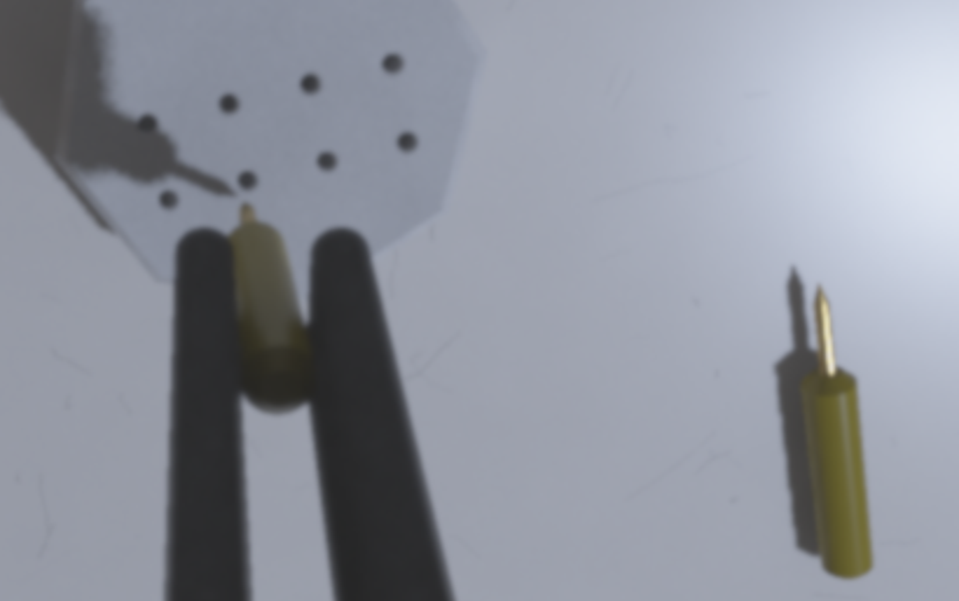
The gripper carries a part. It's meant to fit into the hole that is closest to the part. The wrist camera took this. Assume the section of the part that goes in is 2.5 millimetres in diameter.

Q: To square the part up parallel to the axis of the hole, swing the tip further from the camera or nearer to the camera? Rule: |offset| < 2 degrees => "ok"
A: ok
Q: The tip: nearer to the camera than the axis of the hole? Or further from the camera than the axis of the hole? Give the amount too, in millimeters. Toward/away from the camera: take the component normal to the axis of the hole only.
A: 2.7 mm further
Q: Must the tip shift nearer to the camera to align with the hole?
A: Yes
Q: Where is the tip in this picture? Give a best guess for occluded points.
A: (245, 202)
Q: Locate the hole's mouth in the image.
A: (246, 180)
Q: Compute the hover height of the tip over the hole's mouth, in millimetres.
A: 1.6
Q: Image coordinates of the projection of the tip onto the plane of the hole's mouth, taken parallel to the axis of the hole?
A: (244, 198)
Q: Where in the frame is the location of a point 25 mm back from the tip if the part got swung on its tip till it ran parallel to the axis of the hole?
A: (257, 270)
